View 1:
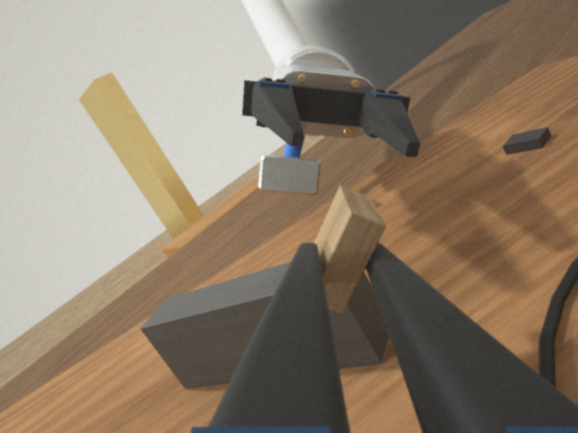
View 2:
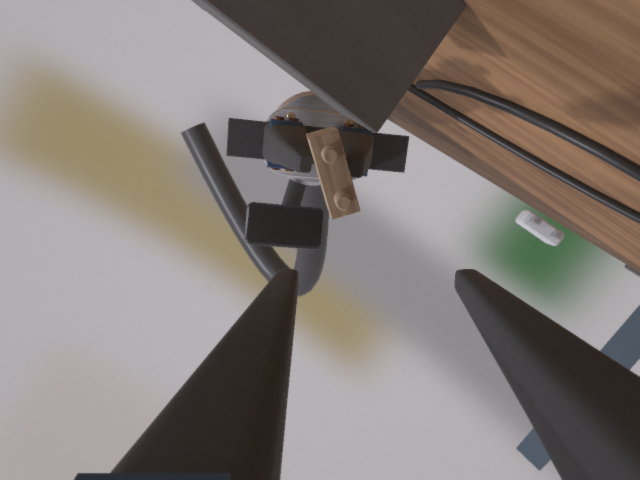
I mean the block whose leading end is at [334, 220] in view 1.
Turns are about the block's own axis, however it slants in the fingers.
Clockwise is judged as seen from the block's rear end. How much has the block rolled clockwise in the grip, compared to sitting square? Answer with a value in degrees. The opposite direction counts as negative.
22
